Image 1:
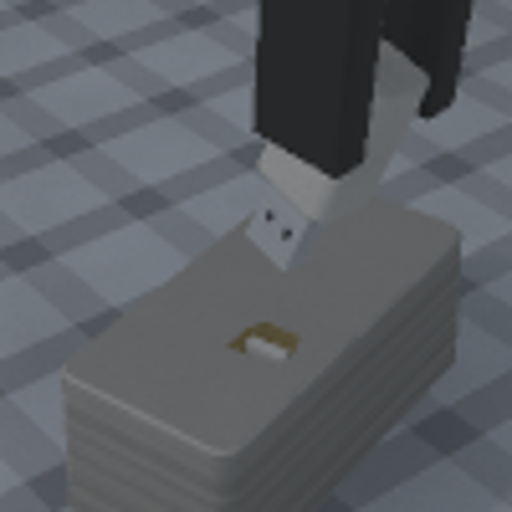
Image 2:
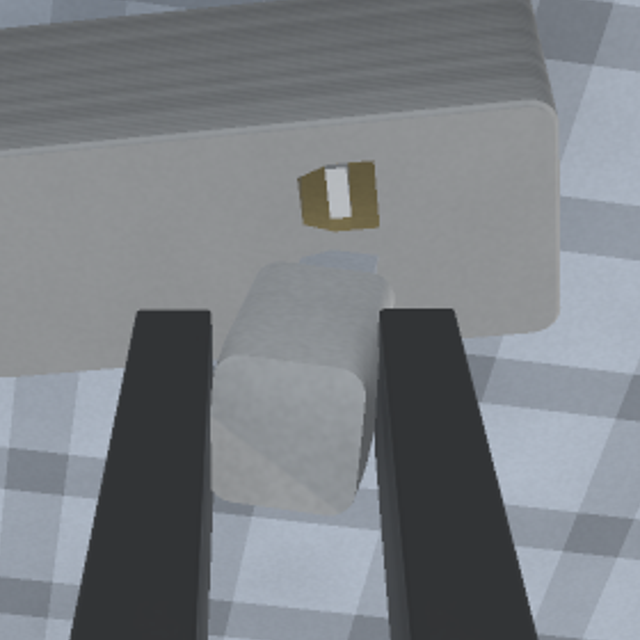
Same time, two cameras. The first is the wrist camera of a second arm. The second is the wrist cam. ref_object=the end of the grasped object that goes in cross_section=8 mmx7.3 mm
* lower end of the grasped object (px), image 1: (280, 247)
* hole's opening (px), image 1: (267, 343)
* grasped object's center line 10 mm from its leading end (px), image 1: (307, 195)
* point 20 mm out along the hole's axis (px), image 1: (267, 227)
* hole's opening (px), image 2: (338, 198)
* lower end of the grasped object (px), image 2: (336, 289)
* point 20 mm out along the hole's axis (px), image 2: (345, 323)
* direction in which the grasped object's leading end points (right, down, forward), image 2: [0.16, -0.34, 0.93]
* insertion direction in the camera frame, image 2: [0.00, -0.64, 0.77]
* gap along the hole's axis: 17.1 mm
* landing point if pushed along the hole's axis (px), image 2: (331, 183)
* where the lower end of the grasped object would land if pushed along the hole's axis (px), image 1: (280, 346)

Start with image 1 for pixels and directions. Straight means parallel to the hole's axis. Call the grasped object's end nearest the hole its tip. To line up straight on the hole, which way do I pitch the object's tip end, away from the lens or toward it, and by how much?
Toward the lens, 6°

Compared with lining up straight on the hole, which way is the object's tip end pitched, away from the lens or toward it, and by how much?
Away from the lens, 6°

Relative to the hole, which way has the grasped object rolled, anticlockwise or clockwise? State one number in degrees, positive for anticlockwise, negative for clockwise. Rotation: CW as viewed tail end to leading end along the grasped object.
-9

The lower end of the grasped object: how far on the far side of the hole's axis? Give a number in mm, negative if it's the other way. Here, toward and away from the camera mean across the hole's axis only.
-0.6

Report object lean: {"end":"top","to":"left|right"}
{"end":"top","to":"right"}

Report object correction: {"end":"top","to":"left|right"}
{"end":"top","to":"left"}
